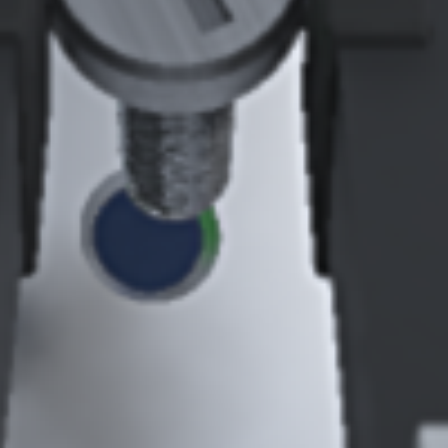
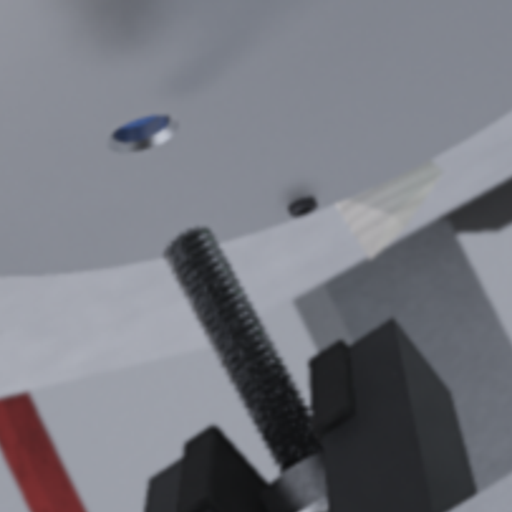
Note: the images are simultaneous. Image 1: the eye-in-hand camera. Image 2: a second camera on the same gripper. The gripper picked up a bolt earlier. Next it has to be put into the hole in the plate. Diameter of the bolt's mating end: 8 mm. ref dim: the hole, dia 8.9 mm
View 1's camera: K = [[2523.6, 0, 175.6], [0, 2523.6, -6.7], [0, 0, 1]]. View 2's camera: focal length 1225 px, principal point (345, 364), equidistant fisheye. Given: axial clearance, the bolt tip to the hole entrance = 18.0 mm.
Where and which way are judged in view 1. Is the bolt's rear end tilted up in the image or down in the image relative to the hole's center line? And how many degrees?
down, 1 degree

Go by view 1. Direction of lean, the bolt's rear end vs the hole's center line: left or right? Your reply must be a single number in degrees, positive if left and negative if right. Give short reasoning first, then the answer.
Leading end at (175, 167)
30 mm back along its center line: (176, 27)
If it were straight, that would be at (266, 23)
The difference has a component of 88.3 px left
At about 16.43 px/mm, that's 88.3 / 16.43 = 5.4 mm
Its rear end leans asin(5.4 / 30) = 10° that way, so its leading end points right
=> +10

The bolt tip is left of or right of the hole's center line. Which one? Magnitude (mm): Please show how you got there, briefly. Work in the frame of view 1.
Leading end at (175, 167), hole at (150, 233)
Gap along the axis ≈ 18.0 mm
Pushed straight in, it lands at (133, 235)
Its miss has a component of 16.6 px left
Scale that way ≈ 12.74 px/mm
Offset = 16.6 / 12.74 = 1.3 mm
=> left, 1.3 mm
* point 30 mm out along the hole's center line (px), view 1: (227, 113)
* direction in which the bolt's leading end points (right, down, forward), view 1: [0.00, 0.34, 0.94]
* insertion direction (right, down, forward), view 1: [-0.18, 0.35, 0.92]
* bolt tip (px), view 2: (186, 241)
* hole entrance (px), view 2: (143, 134)
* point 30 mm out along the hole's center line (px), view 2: (205, 323)
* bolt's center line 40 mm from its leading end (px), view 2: (321, 489)
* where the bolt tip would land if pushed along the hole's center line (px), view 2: (150, 129)

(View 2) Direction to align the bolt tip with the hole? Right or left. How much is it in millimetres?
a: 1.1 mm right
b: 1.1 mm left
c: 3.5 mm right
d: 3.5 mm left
b

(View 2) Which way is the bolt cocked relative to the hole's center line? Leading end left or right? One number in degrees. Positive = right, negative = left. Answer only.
-9
